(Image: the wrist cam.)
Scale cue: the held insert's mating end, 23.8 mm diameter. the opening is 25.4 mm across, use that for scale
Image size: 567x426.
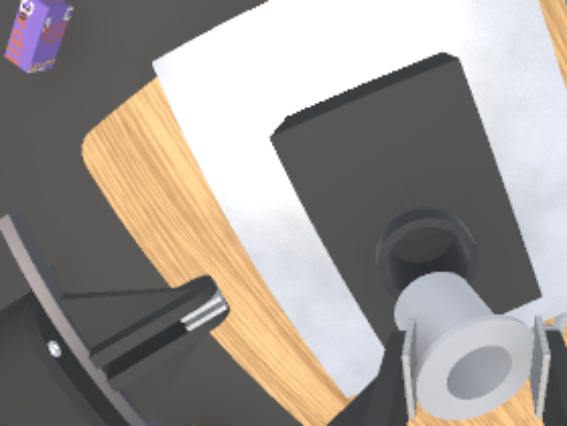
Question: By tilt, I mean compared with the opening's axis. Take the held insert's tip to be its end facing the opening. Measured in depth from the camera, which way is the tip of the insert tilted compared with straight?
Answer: Toward the camera
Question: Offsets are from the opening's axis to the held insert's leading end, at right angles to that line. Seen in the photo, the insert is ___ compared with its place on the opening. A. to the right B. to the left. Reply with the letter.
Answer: B
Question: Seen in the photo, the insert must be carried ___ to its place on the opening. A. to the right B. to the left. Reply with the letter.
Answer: A
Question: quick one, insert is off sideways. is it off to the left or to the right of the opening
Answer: to the left
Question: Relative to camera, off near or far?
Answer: Far
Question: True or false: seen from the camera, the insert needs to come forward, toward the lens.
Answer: True
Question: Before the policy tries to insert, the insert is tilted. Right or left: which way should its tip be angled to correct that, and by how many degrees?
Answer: Right, 12 degrees
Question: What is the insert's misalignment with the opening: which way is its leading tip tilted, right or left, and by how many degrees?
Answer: Left, 12 degrees
